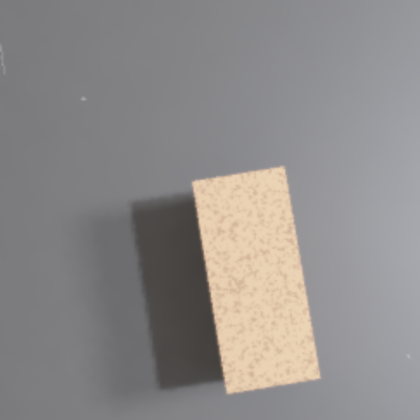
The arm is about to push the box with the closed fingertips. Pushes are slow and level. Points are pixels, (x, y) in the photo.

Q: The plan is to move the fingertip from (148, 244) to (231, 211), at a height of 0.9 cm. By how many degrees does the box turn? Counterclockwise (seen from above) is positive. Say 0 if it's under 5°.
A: -30
